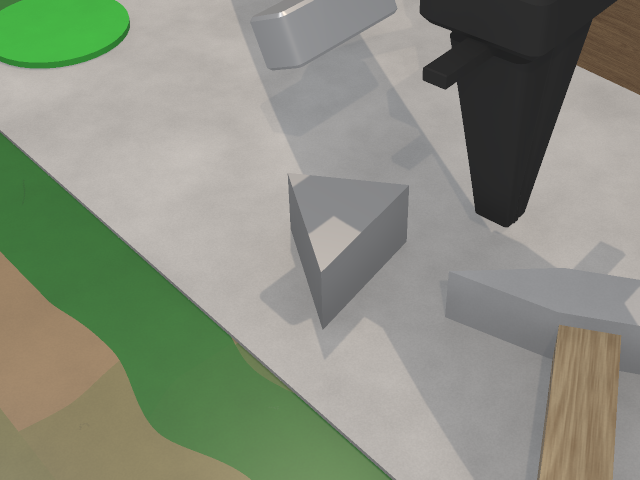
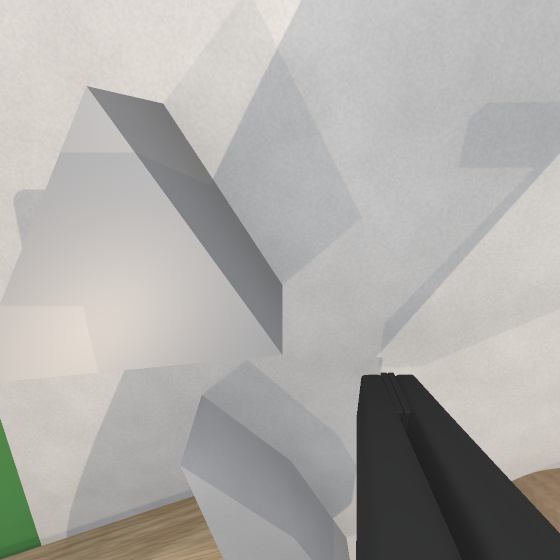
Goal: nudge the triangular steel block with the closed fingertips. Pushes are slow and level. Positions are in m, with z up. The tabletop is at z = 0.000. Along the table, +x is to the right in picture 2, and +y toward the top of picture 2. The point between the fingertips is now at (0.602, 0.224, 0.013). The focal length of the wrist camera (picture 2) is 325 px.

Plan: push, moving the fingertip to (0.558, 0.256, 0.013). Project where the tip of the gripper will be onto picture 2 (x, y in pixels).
(224, 297)

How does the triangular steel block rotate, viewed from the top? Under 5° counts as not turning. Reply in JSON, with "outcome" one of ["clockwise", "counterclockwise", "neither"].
{"outcome": "counterclockwise"}

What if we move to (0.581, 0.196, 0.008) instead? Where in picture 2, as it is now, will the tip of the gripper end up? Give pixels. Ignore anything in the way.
(306, 444)
